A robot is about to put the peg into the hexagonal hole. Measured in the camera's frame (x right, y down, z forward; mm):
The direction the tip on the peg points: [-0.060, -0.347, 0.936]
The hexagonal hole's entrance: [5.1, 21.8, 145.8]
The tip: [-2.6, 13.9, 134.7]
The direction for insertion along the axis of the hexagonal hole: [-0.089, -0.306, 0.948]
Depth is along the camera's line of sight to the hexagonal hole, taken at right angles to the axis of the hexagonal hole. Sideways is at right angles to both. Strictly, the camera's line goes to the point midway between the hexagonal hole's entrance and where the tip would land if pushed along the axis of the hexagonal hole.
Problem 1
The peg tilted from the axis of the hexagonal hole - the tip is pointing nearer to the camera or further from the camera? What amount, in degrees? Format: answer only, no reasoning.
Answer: Nearer, 2°

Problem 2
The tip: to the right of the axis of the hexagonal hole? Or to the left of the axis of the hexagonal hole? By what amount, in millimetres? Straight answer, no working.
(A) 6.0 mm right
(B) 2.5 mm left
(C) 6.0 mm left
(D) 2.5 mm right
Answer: C

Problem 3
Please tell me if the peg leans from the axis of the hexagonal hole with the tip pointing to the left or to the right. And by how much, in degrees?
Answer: Right, 2°

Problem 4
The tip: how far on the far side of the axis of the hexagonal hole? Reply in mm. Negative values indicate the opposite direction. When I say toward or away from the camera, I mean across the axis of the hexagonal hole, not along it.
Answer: -12.4
